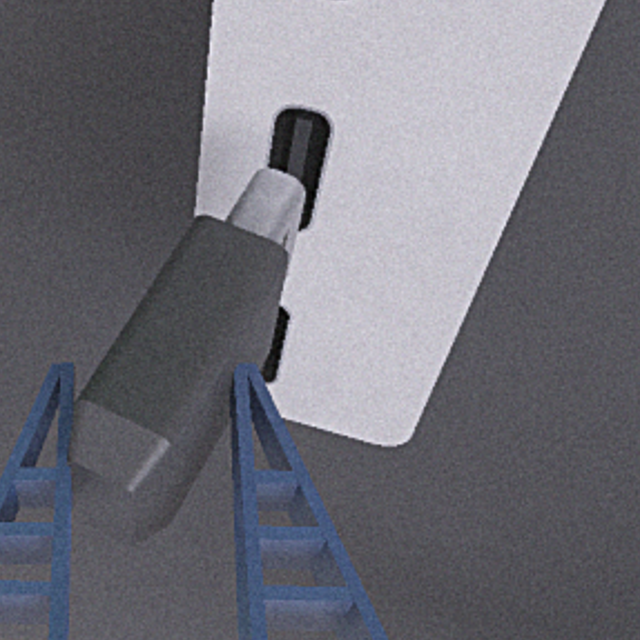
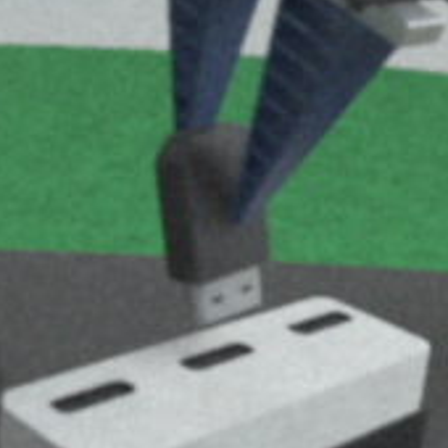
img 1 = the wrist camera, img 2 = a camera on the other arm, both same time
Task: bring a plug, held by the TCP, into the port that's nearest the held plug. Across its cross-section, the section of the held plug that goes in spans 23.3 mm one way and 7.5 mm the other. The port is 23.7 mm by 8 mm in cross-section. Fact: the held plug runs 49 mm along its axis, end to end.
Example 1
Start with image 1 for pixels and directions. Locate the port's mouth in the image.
(293, 172)

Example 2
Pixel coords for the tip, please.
(272, 226)

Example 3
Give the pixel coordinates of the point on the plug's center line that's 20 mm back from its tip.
(208, 332)

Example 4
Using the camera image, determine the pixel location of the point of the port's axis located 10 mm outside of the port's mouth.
(275, 219)

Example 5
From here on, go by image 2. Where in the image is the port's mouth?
(217, 356)

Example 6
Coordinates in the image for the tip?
(224, 311)

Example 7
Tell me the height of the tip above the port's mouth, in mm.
13

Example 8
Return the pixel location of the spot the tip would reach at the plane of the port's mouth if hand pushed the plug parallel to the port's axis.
(220, 355)

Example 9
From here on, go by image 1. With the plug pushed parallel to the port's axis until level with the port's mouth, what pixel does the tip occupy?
(295, 166)

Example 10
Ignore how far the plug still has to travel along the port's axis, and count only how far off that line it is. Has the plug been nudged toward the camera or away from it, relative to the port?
Toward it

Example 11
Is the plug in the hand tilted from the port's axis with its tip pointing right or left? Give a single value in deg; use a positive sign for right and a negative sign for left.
8.6

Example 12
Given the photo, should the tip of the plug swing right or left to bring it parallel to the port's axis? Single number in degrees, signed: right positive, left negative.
-8.6

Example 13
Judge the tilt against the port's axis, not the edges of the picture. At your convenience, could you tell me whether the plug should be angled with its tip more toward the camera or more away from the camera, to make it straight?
Away

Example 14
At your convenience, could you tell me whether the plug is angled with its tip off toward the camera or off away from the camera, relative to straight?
Toward
